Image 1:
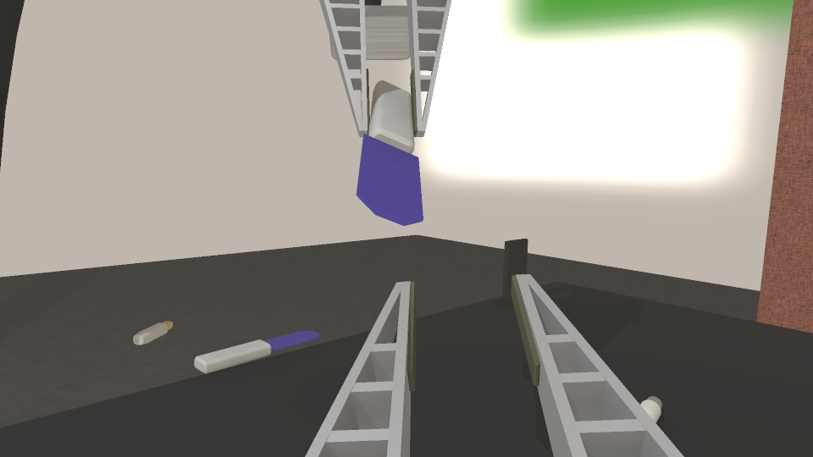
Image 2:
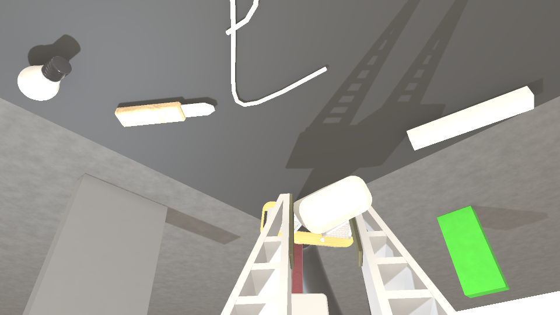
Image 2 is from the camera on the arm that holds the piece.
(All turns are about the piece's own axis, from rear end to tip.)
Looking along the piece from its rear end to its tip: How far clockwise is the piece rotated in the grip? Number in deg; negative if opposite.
-23
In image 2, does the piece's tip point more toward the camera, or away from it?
Away
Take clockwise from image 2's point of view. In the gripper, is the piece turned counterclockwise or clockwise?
Counterclockwise
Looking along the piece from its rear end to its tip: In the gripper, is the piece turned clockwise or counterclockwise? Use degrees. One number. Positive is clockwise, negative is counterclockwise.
-23
